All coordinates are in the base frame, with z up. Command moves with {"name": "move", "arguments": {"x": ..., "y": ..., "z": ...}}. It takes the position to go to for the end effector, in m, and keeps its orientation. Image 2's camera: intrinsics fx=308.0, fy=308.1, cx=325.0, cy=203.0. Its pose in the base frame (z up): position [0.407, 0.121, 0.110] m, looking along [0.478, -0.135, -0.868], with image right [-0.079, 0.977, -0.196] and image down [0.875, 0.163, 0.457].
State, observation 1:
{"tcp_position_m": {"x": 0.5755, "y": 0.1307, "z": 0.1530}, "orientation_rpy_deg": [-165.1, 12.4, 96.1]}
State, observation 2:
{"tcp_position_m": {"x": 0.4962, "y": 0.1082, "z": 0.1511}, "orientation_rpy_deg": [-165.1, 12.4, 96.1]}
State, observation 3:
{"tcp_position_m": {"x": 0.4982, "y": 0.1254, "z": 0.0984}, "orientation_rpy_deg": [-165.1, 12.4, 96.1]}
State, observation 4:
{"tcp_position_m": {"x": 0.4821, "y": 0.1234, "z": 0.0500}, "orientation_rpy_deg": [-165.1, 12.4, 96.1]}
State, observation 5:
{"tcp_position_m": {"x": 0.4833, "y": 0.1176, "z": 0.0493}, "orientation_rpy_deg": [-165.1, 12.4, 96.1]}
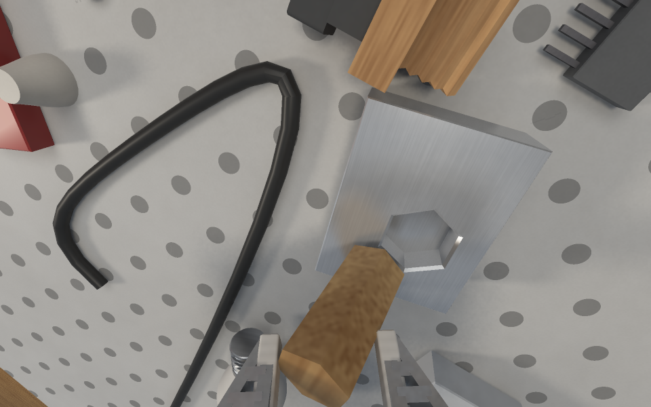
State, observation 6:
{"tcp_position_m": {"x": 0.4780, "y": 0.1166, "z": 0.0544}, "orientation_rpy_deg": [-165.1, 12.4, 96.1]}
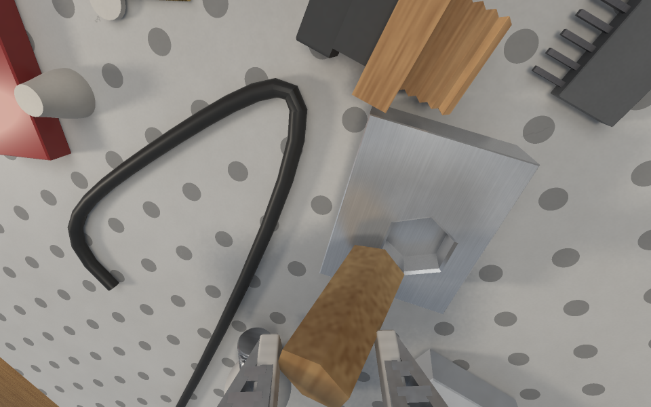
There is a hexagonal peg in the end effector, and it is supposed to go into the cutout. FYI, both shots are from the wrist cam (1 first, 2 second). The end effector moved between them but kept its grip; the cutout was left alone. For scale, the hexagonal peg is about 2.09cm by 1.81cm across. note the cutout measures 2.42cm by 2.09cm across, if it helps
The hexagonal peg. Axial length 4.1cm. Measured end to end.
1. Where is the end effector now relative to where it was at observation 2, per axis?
{"x": -0.0182, "y": 0.0084, "z": -0.0967}

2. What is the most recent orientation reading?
[-165.1, 12.4, 96.1]

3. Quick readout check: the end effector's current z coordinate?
0.0544

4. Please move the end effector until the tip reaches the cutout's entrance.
{"name": "move", "arguments": {"x": 0.4724, "y": 0.1301, "z": 0.0458}}
